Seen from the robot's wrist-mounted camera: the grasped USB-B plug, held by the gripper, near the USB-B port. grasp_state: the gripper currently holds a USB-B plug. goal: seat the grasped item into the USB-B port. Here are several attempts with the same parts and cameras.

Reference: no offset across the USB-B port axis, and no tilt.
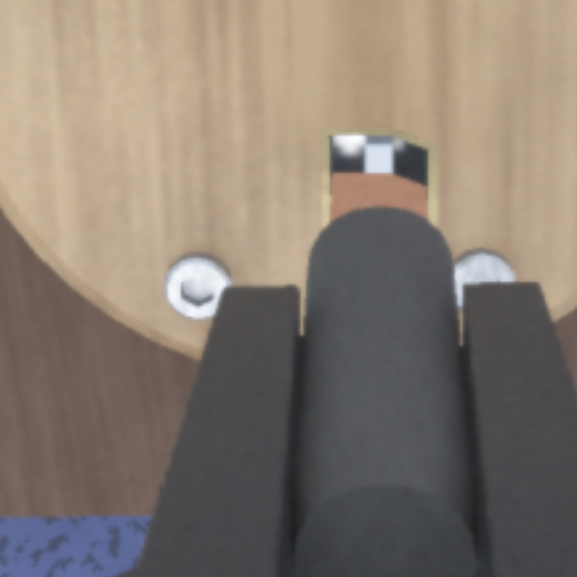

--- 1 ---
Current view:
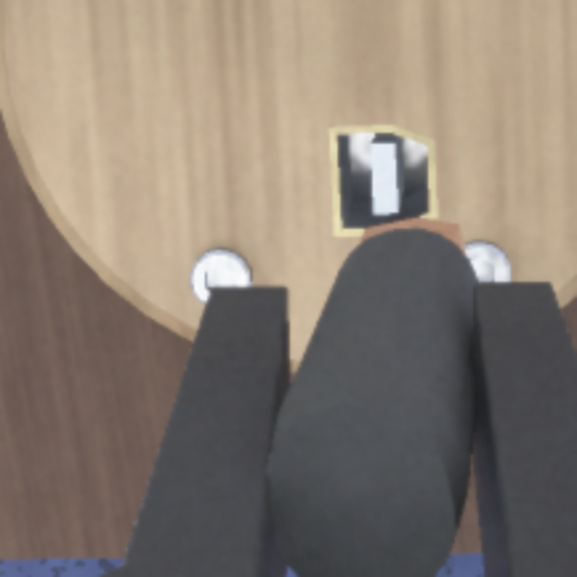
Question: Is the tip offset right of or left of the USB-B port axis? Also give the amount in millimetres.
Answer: right, 4.5 mm

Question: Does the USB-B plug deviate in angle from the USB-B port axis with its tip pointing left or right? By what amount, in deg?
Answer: right, 1 degree

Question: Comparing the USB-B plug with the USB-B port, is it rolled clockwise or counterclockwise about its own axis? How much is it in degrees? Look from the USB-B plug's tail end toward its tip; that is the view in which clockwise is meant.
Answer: counterclockwise, 11 degrees

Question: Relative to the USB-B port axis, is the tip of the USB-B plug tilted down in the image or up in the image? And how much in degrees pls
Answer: 0 degrees
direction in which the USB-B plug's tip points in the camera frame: [0.11, -0.21, 0.97]

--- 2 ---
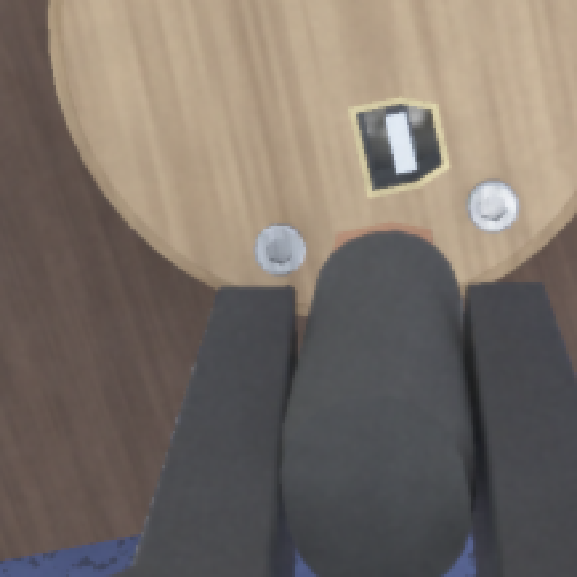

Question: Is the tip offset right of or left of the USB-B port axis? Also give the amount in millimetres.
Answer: right, 0.2 mm

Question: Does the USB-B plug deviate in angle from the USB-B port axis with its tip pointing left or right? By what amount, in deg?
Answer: 0 degrees

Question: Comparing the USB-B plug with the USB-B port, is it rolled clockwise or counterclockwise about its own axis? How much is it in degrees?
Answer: 0 degrees

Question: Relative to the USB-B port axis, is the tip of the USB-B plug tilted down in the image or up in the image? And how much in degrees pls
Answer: 0 degrees
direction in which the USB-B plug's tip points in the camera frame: [0.05, -0.19, 0.98]

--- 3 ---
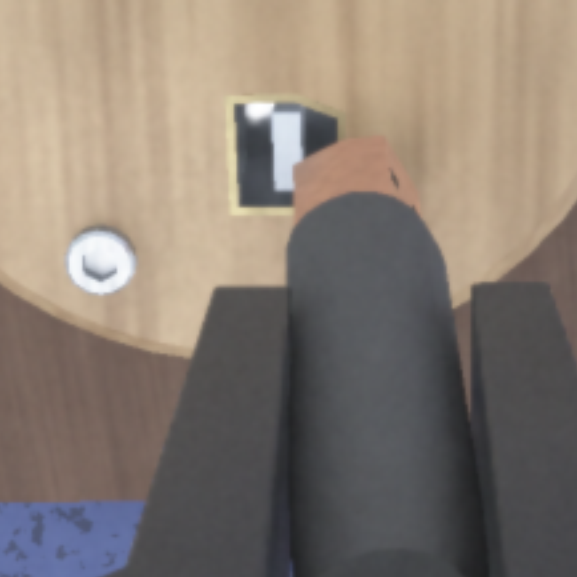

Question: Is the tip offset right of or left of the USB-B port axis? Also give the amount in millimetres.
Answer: right, 5.7 mm

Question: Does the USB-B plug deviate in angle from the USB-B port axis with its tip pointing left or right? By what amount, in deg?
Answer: left, 3 degrees

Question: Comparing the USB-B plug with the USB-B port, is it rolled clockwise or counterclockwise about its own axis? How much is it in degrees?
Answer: counterclockwise, 28 degrees

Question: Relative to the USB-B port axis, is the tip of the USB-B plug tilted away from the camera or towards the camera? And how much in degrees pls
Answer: towards, 7 degrees
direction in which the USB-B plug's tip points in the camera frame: [-0.02, -0.47, 0.88]

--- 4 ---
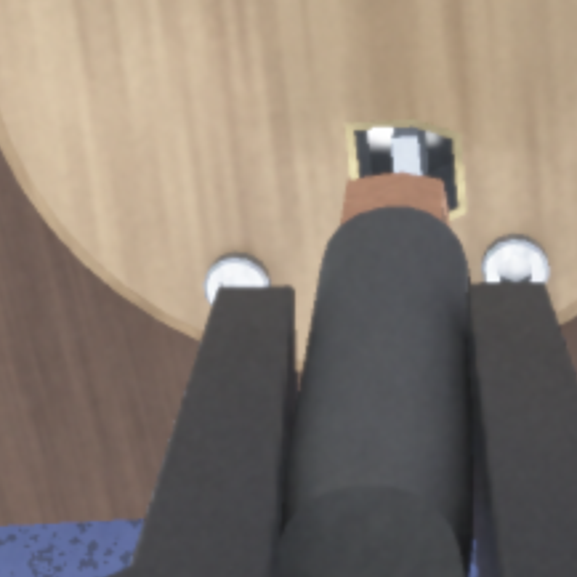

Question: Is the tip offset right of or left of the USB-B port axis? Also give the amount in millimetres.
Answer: 0.0 mm

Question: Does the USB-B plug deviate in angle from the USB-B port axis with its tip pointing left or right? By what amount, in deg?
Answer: left, 1 degree

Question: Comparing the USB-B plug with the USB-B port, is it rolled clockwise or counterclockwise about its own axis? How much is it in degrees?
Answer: counterclockwise, 5 degrees

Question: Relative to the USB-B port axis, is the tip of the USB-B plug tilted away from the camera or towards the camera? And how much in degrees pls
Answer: 0 degrees
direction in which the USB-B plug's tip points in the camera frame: [0.07, -0.36, 0.93]

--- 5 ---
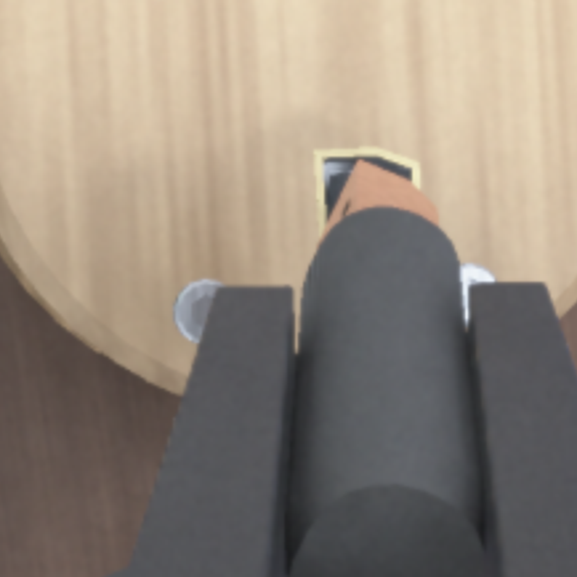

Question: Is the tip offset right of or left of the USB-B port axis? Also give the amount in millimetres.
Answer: left, 3.5 mm

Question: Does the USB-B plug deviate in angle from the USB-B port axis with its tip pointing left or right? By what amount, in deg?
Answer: right, 11 degrees

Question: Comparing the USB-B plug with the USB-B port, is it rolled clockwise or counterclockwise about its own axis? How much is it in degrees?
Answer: clockwise, 25 degrees

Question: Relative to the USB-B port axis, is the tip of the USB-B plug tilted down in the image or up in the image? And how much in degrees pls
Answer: up, 23 degrees
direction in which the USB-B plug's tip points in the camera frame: [0.02, -0.36, 0.93]

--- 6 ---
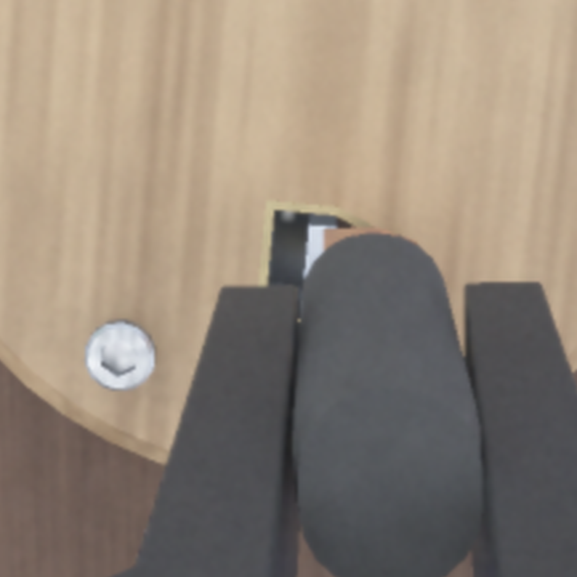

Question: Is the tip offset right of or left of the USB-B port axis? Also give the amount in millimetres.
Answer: right, 4.1 mm

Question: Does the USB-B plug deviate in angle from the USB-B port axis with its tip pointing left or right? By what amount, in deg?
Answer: 0 degrees

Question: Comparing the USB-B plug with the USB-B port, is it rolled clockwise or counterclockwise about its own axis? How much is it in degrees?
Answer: counterclockwise, 7 degrees

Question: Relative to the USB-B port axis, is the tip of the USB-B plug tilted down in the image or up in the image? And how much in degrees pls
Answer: 0 degrees
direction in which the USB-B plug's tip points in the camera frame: [0.00, -0.18, 0.98]

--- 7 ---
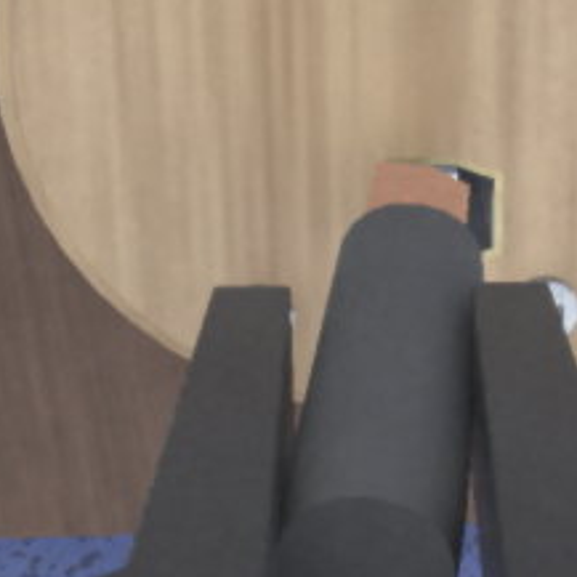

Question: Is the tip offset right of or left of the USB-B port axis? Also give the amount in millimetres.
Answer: left, 1.9 mm

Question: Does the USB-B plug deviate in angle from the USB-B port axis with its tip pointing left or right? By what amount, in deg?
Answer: right, 7 degrees

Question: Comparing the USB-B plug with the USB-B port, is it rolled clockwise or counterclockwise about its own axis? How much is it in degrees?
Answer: clockwise, 6 degrees
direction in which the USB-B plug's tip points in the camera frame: [0.10, -0.38, 0.92]
